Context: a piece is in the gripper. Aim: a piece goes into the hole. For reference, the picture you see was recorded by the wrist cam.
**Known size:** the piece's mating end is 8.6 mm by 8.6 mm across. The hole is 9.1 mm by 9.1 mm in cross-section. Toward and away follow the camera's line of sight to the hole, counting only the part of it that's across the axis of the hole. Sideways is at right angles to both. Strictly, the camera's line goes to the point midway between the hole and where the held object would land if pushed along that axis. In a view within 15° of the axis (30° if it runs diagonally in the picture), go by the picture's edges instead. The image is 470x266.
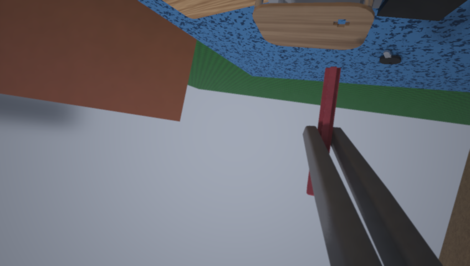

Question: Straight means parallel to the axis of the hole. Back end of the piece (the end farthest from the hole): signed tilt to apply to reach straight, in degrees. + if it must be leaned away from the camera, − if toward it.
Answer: -3°

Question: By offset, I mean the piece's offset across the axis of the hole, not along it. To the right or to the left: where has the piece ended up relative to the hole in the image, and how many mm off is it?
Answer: To the right, 1.4 mm

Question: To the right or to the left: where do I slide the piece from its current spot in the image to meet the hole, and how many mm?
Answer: To the left, 1.4 mm

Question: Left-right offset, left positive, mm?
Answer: -1.4 mm

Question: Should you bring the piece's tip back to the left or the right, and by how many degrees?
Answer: The right, 6°

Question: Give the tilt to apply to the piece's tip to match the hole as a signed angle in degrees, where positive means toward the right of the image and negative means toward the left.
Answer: +6°
